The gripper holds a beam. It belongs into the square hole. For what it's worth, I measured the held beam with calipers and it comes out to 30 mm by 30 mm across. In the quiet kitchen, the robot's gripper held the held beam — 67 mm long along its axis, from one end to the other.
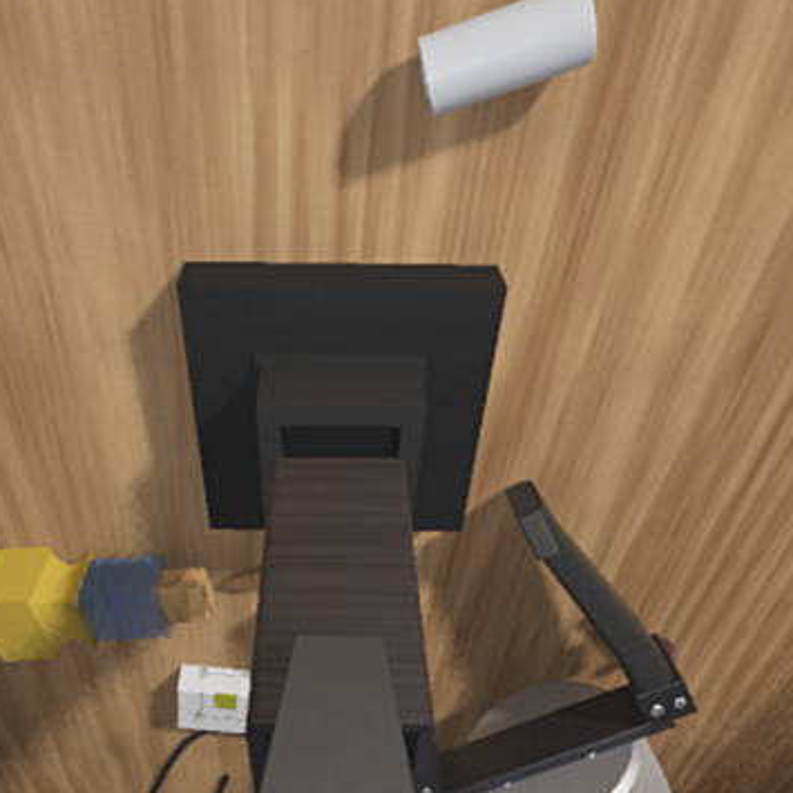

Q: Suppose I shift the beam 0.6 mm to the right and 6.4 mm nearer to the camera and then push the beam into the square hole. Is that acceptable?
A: No. That move goes the wrong way. Shift the beam 0.6 mm to the right and 6.4 mm further from the camera. Then guide it straight in.
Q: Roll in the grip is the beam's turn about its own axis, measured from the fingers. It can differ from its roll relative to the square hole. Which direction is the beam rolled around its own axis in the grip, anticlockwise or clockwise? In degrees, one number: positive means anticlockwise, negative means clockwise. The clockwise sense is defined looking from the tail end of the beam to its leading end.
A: 0
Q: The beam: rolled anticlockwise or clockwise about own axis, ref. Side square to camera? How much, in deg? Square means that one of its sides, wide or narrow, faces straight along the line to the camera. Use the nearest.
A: clockwise, 1°
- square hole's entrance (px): (339, 473)
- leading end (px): (337, 508)
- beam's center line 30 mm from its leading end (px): (338, 605)
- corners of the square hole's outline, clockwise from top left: (280, 425), (401, 426), (392, 517), (283, 516)
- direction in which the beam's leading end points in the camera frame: [0.01, -0.69, 0.72]
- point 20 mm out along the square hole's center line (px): (340, 524)
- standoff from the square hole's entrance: 21.4 mm
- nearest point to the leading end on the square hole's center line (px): (340, 528)
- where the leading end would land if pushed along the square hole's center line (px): (336, 454)
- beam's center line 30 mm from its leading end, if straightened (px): (338, 603)
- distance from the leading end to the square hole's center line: 6.5 mm
